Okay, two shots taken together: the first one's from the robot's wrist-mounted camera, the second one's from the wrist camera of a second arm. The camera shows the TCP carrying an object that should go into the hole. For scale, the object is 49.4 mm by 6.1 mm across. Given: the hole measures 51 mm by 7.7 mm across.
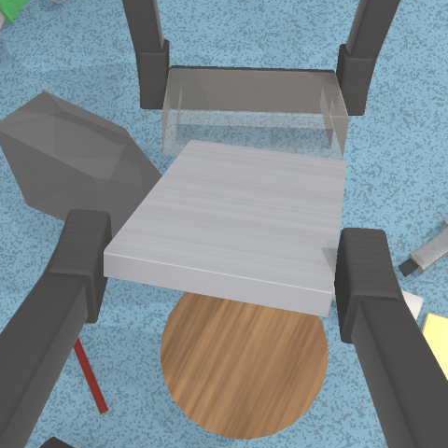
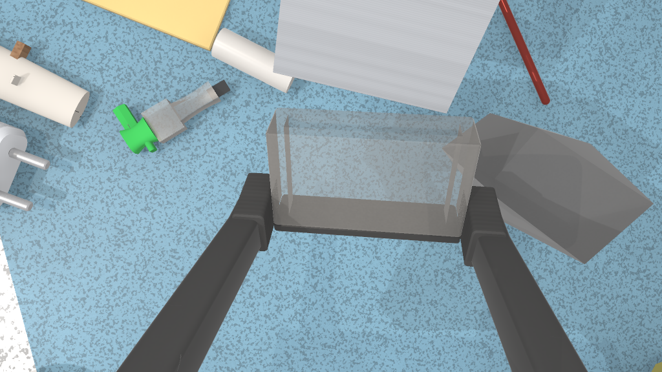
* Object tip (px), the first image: (266, 158)
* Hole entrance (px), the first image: (253, 136)
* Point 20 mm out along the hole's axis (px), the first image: (255, 169)
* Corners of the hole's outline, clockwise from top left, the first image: (175, 124), (333, 129), (330, 149), (175, 144)
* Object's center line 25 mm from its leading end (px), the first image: (254, 187)
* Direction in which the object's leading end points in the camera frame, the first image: [0.25, -0.40, 0.88]
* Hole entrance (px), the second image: (372, 124)
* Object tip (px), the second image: (361, 87)
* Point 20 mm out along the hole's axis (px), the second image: (376, 58)
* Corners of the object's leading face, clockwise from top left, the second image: (277, 60), (445, 100), (446, 114), (272, 72)
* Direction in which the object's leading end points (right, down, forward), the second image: [-0.18, 0.65, 0.74]
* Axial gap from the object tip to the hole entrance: 11 mm
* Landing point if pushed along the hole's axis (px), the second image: (359, 121)
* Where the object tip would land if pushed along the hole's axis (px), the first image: (264, 141)
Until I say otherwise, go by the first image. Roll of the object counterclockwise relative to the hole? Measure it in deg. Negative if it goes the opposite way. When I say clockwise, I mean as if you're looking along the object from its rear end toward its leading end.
-1.2
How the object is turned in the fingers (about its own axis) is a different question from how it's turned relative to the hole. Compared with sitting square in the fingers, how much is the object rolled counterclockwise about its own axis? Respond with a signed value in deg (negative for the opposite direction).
-1.4
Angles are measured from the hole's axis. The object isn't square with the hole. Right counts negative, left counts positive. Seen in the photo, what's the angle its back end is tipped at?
9.7°
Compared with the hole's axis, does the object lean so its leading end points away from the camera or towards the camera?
Away
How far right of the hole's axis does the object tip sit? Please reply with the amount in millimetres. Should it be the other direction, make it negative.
+4
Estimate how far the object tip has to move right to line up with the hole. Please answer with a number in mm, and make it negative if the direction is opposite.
-4
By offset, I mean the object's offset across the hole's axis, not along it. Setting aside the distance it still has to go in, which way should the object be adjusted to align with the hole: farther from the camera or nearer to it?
Nearer
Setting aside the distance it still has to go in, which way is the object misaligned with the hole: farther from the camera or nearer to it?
Farther
